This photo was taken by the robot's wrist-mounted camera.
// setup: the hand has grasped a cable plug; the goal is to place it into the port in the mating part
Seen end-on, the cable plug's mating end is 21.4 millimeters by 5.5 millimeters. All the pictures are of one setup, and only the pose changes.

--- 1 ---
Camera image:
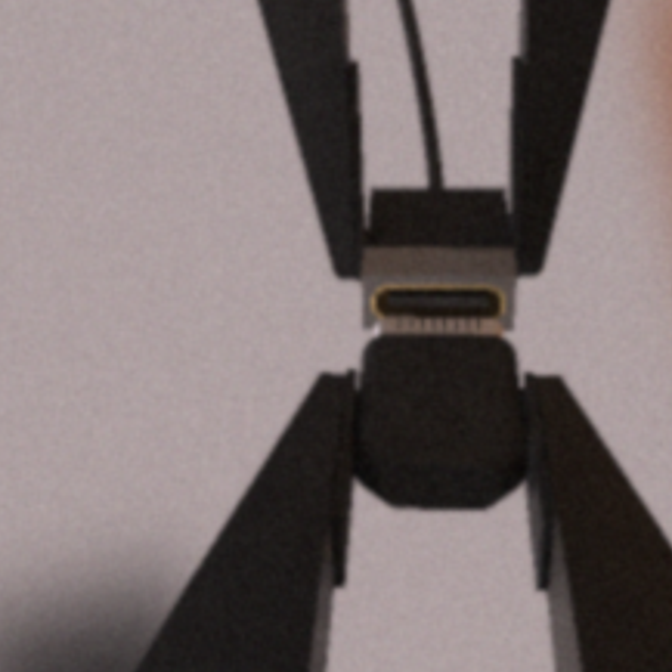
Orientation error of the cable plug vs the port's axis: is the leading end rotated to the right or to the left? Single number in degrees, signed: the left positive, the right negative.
0
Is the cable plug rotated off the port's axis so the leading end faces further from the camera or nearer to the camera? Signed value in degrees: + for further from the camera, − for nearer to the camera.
0
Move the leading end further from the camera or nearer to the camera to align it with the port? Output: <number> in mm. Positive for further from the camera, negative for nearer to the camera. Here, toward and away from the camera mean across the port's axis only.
0
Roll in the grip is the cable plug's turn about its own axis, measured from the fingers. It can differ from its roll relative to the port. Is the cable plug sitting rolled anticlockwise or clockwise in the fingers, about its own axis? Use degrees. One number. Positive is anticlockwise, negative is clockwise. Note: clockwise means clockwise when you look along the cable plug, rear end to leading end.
0

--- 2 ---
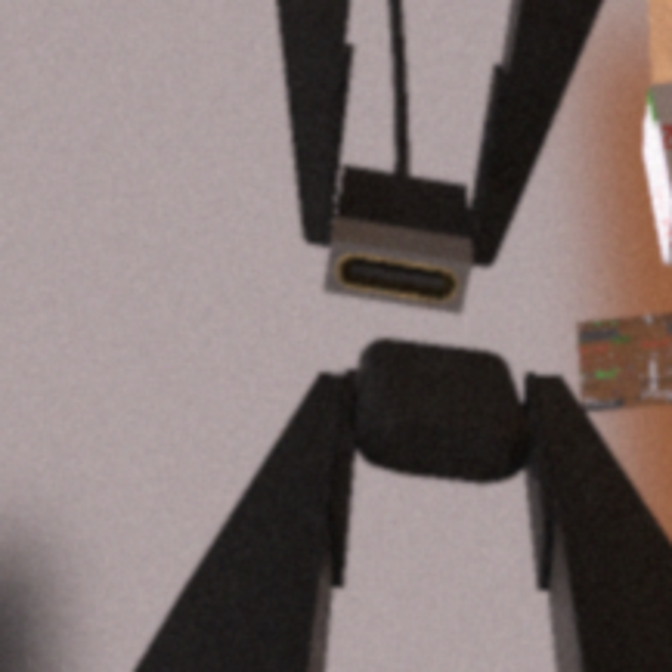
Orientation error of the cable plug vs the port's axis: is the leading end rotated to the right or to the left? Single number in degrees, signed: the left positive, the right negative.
2
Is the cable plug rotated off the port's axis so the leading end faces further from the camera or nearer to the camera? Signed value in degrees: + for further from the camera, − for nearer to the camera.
12
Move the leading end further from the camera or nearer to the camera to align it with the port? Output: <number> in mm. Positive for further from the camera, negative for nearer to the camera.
-1
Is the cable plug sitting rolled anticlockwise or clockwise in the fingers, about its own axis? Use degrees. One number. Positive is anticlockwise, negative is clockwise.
-7

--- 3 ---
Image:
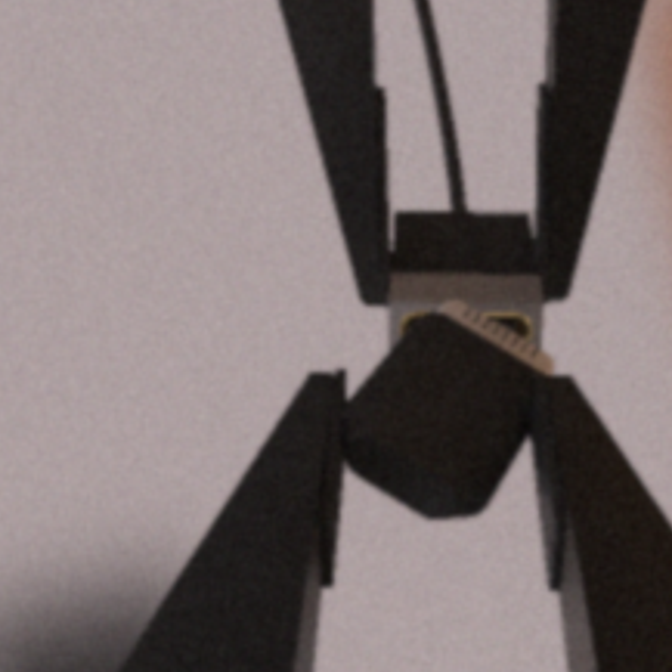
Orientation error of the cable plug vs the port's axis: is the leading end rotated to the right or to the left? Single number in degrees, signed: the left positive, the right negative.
-20
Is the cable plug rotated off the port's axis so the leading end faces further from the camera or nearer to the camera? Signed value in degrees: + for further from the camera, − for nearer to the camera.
3
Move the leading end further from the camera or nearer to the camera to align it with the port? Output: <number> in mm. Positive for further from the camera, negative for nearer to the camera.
3
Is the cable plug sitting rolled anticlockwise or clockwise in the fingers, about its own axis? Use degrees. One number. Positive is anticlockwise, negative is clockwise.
-24

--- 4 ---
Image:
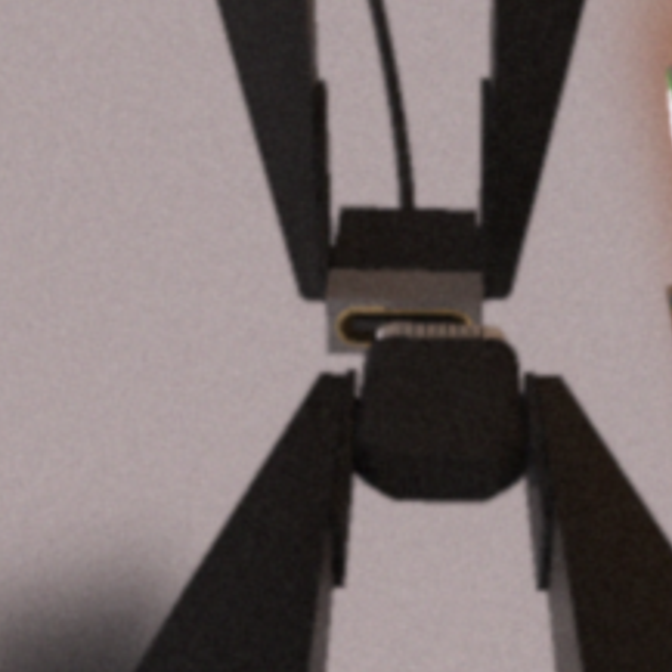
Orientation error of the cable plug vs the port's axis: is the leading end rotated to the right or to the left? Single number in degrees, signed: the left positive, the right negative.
-1
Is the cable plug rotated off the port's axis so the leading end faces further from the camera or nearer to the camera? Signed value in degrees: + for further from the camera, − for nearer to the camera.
3
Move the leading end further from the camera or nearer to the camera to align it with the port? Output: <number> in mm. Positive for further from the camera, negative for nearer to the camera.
1
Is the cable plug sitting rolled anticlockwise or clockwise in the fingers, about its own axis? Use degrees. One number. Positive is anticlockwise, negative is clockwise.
0

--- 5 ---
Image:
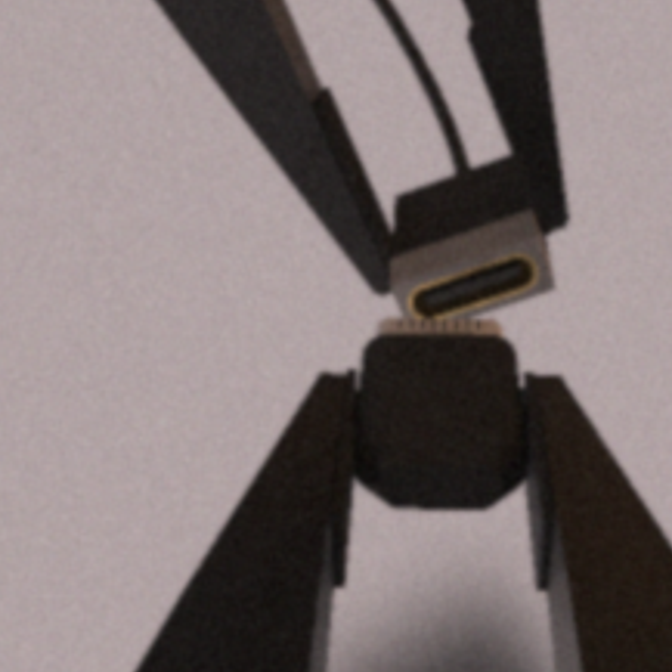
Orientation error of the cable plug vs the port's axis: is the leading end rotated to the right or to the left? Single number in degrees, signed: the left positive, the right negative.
0
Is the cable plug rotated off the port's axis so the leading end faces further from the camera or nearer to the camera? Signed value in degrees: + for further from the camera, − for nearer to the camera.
1
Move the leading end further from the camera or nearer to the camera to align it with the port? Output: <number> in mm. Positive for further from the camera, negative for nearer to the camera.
-2
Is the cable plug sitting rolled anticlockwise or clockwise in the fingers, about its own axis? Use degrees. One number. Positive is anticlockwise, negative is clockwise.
0

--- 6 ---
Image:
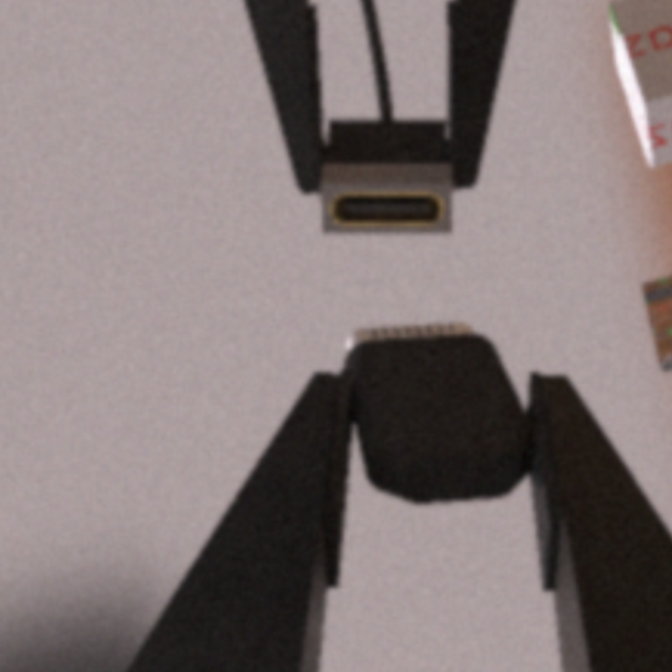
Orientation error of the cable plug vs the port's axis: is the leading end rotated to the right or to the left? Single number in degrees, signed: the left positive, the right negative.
8
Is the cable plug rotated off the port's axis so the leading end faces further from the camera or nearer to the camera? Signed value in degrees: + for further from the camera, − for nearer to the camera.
3
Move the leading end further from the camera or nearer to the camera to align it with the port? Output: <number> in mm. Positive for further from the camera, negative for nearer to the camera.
0
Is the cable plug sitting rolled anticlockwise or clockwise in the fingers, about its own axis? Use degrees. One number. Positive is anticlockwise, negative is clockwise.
0

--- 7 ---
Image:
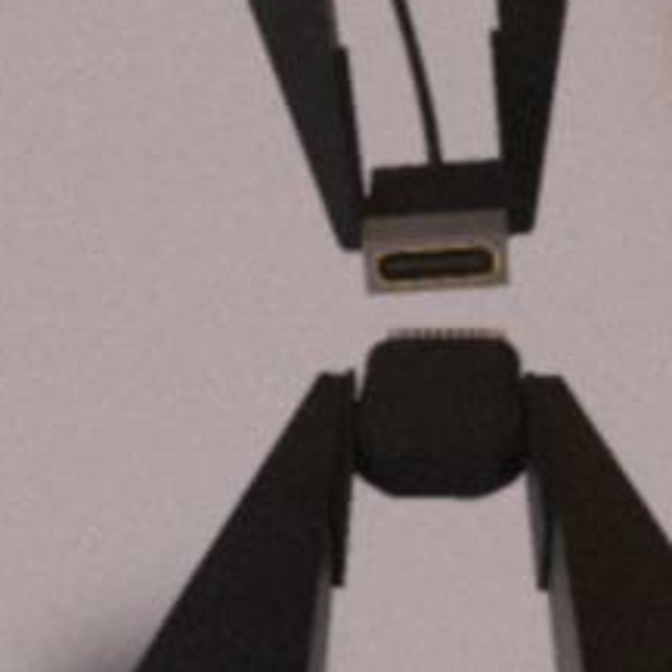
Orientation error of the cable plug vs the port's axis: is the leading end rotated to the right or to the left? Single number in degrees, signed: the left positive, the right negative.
-1
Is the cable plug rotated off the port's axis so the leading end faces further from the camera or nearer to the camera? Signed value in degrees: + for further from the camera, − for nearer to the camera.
4
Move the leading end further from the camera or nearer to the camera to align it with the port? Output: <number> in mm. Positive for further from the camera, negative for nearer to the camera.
-2
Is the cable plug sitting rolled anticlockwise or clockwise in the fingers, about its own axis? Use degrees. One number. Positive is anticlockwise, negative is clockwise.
2

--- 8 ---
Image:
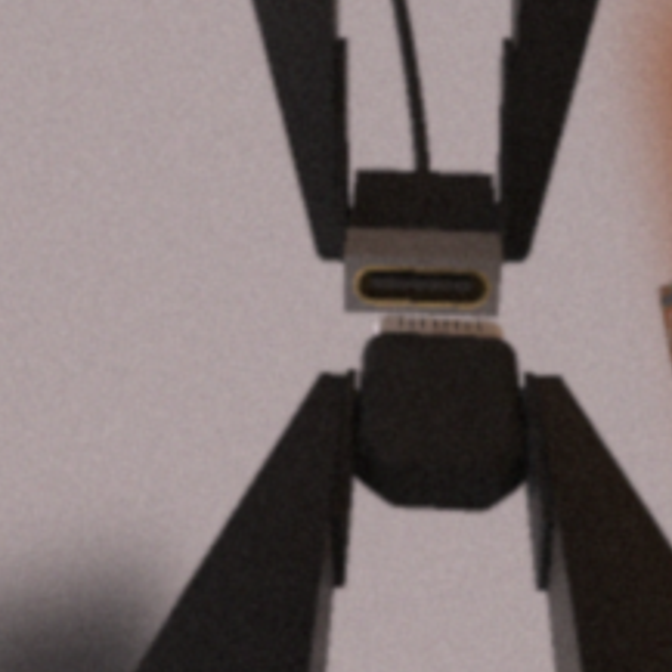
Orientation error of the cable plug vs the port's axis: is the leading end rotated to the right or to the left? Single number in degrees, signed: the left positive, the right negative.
0
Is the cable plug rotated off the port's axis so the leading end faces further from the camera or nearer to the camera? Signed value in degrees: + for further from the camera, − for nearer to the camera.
0
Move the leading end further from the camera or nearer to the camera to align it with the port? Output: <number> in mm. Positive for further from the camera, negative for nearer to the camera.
-4
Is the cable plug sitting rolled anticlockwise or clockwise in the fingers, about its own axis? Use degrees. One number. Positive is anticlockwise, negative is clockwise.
-3
